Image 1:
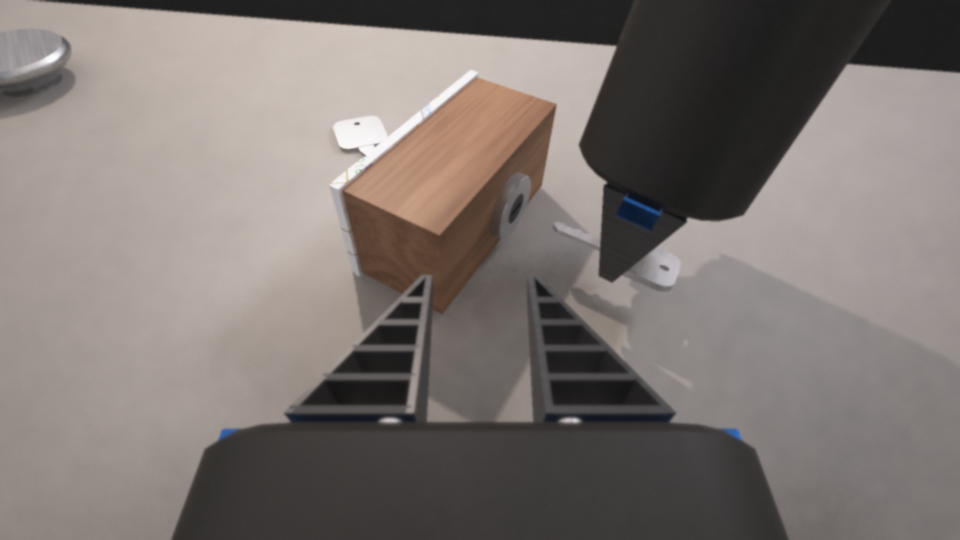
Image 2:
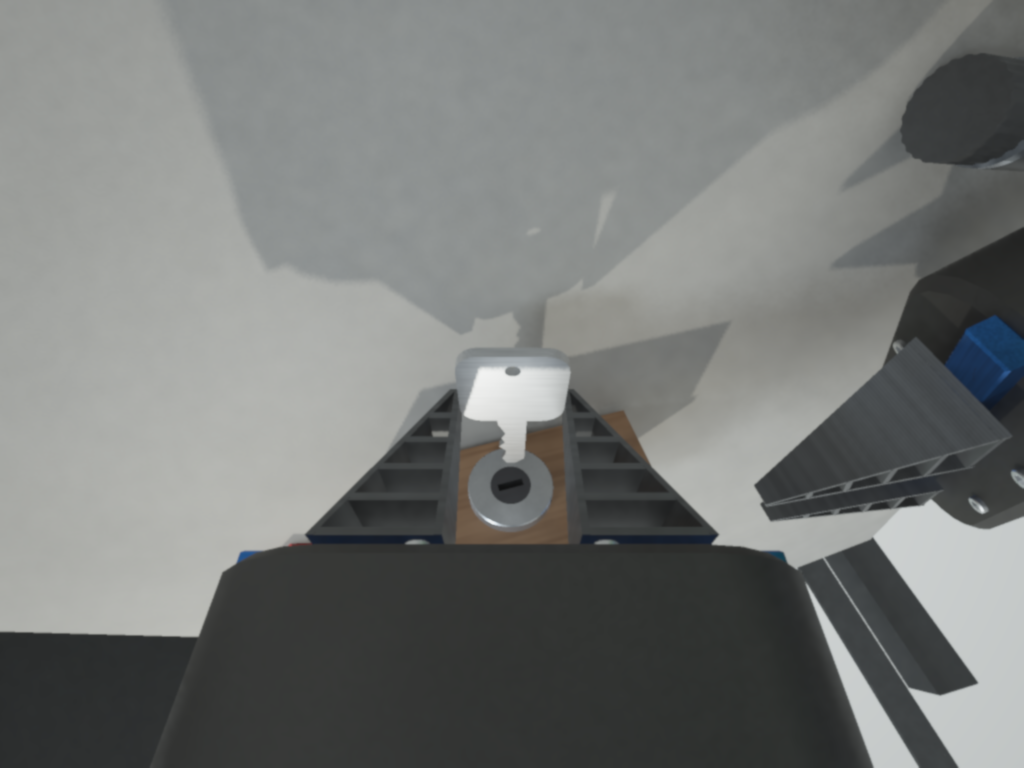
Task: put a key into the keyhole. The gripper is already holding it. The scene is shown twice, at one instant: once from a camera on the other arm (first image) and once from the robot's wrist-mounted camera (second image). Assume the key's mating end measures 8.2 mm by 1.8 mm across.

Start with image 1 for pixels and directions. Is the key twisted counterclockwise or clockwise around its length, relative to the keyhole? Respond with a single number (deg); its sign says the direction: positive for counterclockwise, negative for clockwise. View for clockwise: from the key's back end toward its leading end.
-16

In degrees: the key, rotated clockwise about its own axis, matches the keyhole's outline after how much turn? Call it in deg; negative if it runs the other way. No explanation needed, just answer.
-16

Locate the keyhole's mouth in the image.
(516, 208)

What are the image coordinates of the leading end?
(553, 224)

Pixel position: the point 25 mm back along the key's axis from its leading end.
(608, 247)

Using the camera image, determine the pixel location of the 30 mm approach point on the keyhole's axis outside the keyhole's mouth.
(578, 234)

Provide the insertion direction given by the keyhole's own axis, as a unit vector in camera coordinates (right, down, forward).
[-0.86, -0.41, 0.29]

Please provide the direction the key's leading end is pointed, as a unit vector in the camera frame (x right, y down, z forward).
[-0.86, -0.41, 0.29]

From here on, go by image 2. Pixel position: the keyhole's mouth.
(510, 484)

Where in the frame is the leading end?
(510, 460)

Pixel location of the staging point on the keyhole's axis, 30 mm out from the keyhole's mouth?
(511, 442)

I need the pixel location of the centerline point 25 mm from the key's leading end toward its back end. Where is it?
(511, 418)

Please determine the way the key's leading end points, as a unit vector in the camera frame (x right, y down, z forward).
[-0.01, 0.59, 0.81]

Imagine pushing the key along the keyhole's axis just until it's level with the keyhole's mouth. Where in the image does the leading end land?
(510, 484)

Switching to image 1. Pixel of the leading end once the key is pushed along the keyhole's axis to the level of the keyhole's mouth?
(516, 208)

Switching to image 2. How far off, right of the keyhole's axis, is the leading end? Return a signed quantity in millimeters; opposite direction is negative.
0.0
